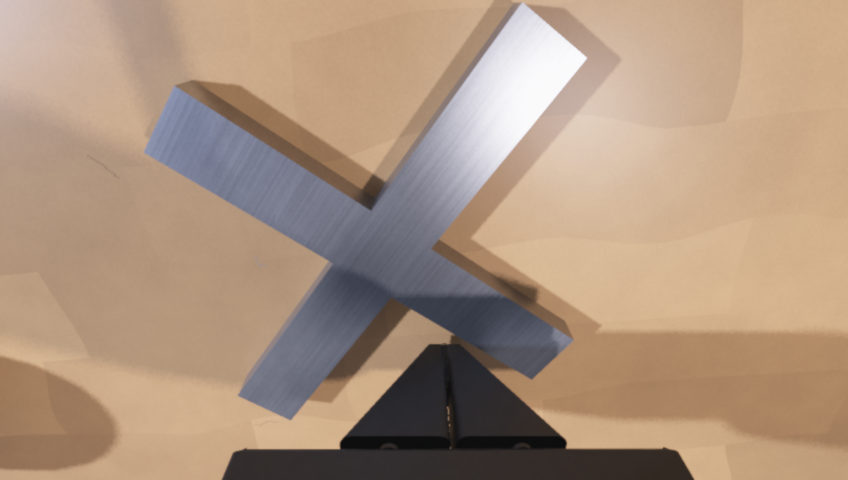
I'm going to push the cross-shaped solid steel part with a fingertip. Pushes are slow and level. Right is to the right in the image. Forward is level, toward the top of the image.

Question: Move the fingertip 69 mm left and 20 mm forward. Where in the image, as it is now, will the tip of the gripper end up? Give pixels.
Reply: [249, 311]

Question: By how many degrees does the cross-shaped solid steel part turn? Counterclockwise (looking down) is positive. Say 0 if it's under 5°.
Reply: -29
